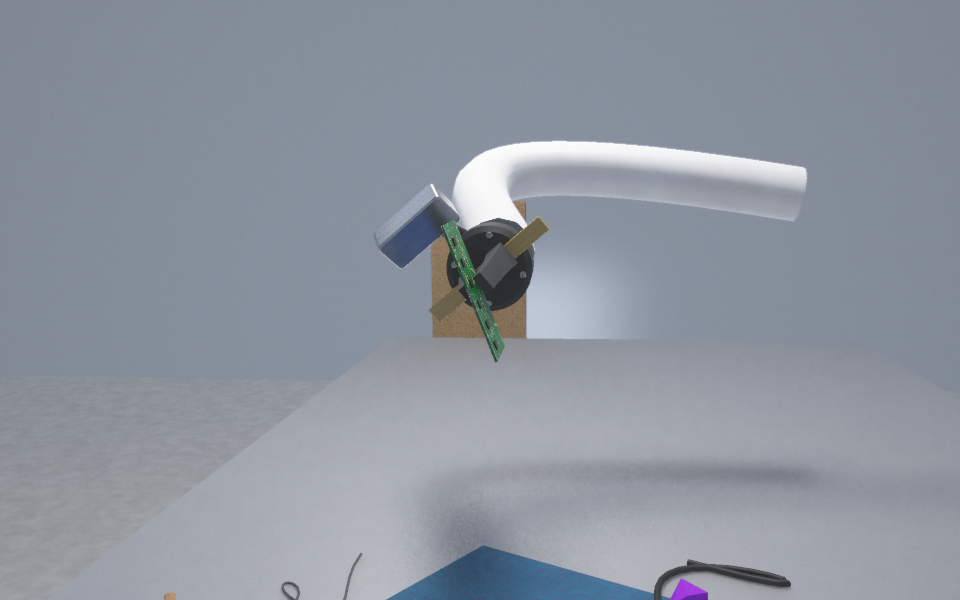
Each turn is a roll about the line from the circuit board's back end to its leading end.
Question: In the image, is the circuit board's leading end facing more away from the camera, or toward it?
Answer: toward
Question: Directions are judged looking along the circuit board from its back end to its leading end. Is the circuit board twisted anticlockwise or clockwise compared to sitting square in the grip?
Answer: anticlockwise
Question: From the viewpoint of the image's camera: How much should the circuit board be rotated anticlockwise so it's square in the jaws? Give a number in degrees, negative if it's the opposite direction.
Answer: 19
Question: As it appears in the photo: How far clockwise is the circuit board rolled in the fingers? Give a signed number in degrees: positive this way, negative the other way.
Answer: 19
